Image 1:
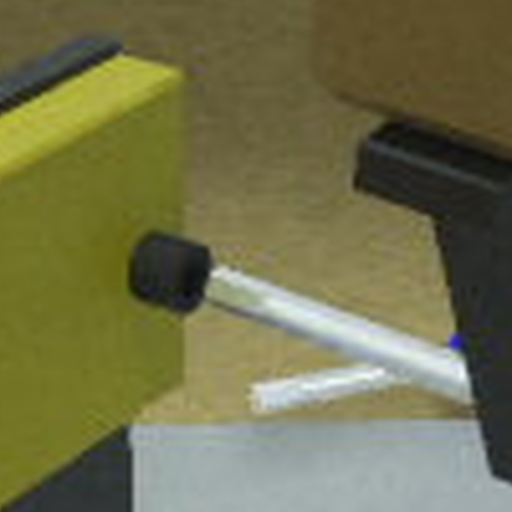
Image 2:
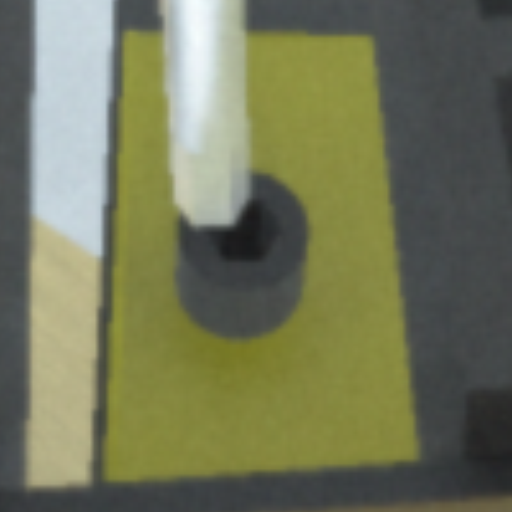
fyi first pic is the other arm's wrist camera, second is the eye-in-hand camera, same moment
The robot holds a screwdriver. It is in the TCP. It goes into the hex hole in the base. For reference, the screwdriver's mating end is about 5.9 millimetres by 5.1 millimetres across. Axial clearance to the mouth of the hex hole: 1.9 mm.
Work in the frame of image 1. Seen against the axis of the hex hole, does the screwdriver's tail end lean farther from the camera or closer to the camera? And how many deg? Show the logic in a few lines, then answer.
Tip at [212, 285]
30 mm back along its center line: [391, 352]
If it were straight, that would be at [386, 338]
The difference has a component of 9.1 px farther from the camera
At about 3.15 px/mm, that's 9.1 / 3.15 = 2.9 mm
Its tail end leans asin(2.9 / 30) = 6° that way, so its tip points closer to the camera
Answer: Farther, 6°
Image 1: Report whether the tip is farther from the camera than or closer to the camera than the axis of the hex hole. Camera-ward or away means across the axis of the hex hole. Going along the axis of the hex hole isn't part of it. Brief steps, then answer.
Image 1: tip at [212, 285], hex hole at [192, 279]
Image 2: tip at [212, 200], hex hole at [243, 229]
Let g be the gap along the axis, d the offset away from image 1's camera, and s the offset downward in image 1
s ≈ -0.1 mm
In image 1 it looks 3.1 mm out along the axis: 0.85 g + 0.52 d = 3.1
In image 2 it looks -2.6 mm across the axis (right is positive): -0.89 d + 0.45 s = -2.6
Solving: g = 1.9 mm, d = 2.9 mm
Answer: Farther
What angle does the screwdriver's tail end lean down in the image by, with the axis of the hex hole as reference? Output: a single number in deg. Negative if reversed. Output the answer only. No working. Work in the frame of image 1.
3
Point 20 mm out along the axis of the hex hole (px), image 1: [306, 314]
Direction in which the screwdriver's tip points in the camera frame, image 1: [-0.85, -0.40, 0.35]
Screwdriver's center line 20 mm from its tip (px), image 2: [204, 37]
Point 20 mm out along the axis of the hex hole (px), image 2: [253, 90]
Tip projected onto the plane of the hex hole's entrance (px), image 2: [211, 212]
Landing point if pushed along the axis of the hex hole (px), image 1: [202, 282]
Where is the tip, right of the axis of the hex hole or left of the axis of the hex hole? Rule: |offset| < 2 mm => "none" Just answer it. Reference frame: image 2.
Left
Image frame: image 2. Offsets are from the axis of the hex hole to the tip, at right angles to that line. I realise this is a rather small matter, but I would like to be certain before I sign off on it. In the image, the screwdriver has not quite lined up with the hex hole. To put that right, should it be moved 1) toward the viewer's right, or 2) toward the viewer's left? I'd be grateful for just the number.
1
